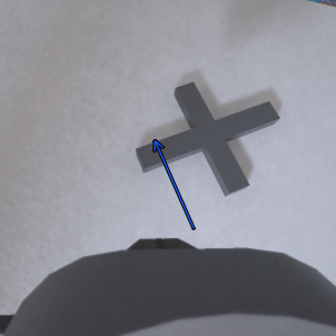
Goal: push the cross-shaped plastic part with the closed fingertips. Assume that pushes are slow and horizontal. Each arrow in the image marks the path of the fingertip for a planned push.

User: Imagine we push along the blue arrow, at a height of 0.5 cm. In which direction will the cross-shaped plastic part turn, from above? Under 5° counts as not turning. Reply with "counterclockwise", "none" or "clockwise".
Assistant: clockwise
